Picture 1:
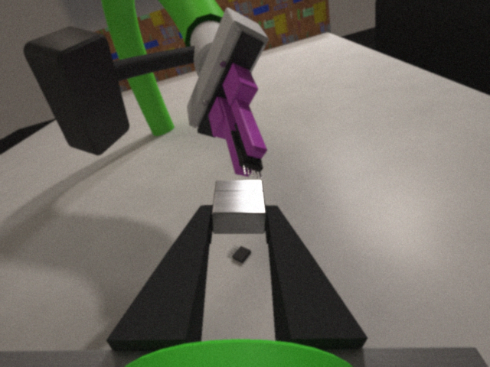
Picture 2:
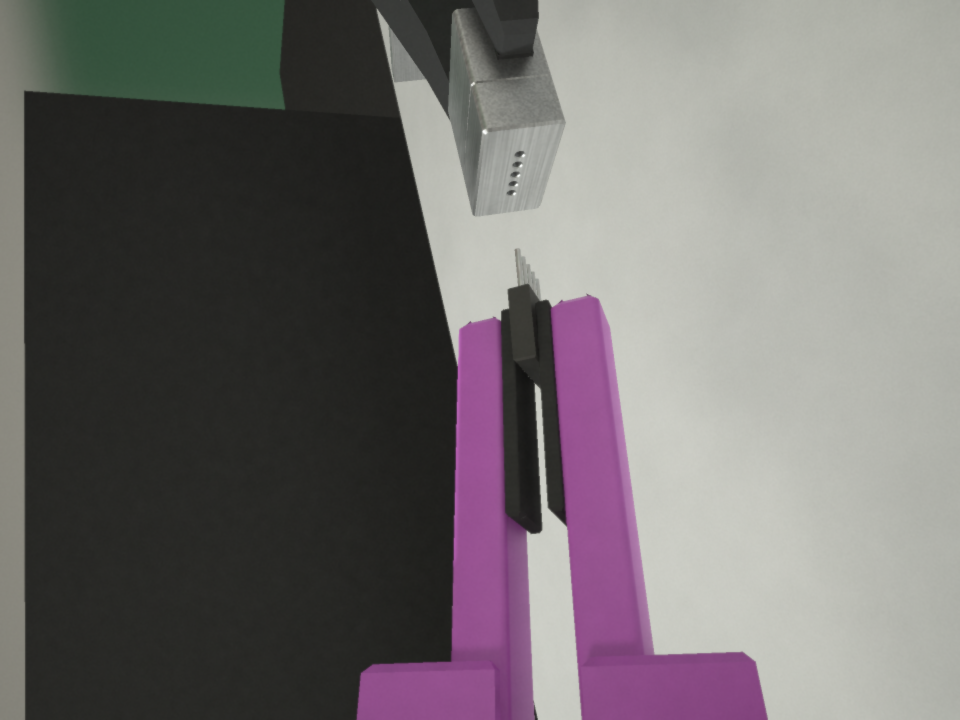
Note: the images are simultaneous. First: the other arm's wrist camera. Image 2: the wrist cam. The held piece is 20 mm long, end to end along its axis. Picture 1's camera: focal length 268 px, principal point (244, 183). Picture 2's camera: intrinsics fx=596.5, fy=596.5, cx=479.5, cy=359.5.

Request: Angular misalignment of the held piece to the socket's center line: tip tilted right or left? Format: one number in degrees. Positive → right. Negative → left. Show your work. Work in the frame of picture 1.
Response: Tip at (253, 176)
10 mm back along its center line: (251, 164)
If it were straight, that would be at (252, 166)
The difference has a component of 1.5 px left
At about 1.75 px/mm, that's 1.5 / 1.75 = 0.9 mm
Its back end leans asin(0.9 / 10) = 5° that way, so its tip points right
=> 5
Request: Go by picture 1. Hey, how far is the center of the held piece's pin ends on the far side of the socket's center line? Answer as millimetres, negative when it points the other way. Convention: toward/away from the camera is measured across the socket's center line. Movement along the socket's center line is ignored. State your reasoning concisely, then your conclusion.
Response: Picture 1: tip at (253, 176), socket at (239, 190)
Picture 2: tip at (527, 265), socket at (515, 174)
Let g be the gap along the axis, d the offset away from picture 1's camera, and s the offset to the right in picture 1
s ≈ 7.6 mm
In picture 1 it looks 7.6 mm out along the axis: 0.6 g - 0.8 d + 0.04 s = 7.6
In picture 2 it looks 14.8 mm out along the axis: 0.83 g + 0.19 d + 0.53 s = 14.8
Solving: g = 12.9 mm, d = 0.5 mm
=> 0.5
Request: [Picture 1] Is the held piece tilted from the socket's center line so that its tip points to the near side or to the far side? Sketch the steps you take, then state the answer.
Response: Tip at (253, 176)
10 mm back along its center line: (251, 164)
If it were straight, that would be at (252, 166)
The difference has a component of 2.4 px to the near side
At about 1.48 px/mm, that's 2.4 / 1.48 = 1.6 mm
Its back end leans asin(1.6 / 10) = 9° that way, so its tip points to the far side
=> Far side
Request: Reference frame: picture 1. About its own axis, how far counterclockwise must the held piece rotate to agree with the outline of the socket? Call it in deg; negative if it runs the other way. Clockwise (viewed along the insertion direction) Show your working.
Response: Across its tip, its midline runs from (244, 173) to (262, 179)
Matched to the socket, that would run from (243, 177) to (263, 176)
So it's rolled about 26° counterclockwise
=> -26
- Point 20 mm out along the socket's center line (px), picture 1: (239, 169)
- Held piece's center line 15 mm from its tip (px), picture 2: (535, 344)
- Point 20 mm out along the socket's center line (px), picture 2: (544, 282)
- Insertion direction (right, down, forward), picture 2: [-0.20, -0.93, 0.31]
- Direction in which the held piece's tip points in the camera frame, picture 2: [-0.05, -0.91, 0.42]
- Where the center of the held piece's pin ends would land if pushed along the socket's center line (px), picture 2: (510, 201)
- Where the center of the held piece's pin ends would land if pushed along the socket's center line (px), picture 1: (254, 190)
